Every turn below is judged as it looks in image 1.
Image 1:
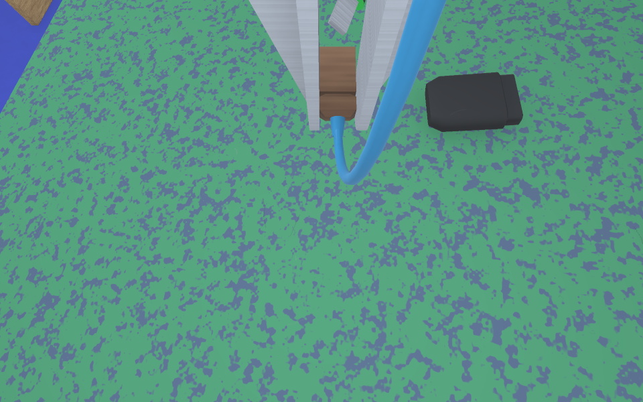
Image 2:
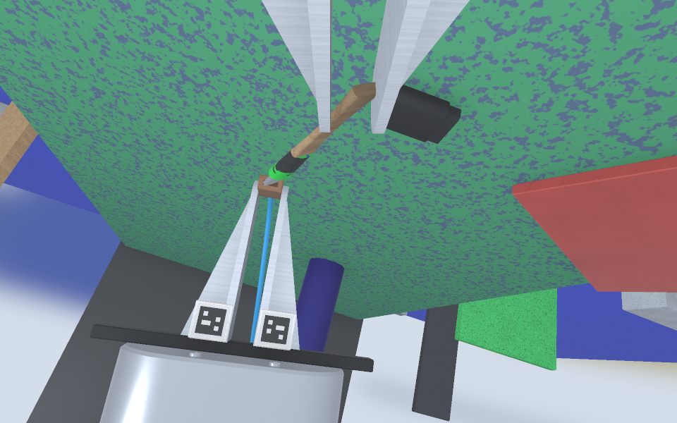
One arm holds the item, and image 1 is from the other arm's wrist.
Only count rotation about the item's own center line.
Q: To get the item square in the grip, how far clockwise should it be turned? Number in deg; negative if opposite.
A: -28

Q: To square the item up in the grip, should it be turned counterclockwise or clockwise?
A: counterclockwise

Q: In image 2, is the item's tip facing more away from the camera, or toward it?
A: away
